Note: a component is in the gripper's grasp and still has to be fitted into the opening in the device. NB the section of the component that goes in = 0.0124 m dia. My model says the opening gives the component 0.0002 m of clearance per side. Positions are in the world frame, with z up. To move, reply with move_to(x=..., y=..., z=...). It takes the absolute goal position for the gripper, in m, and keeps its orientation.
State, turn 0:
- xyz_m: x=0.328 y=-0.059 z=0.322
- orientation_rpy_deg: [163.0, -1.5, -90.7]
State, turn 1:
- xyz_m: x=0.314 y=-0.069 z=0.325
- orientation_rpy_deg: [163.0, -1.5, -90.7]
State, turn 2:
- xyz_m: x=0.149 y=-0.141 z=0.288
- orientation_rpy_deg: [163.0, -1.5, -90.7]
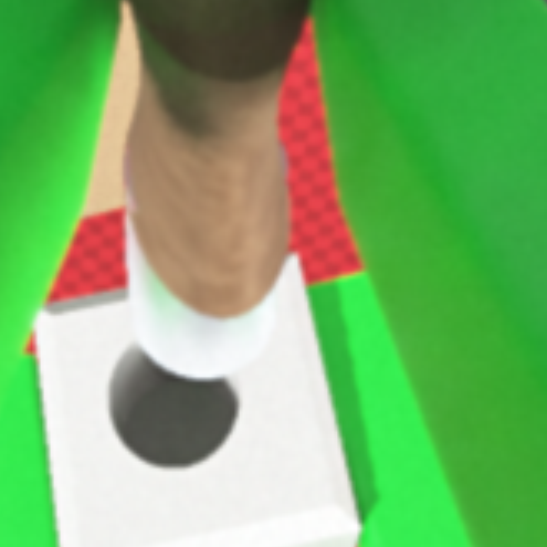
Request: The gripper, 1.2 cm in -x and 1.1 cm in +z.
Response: move_to(x=0.137, y=-0.141, z=0.299)
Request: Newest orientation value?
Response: [163.0, -1.5, -90.7]
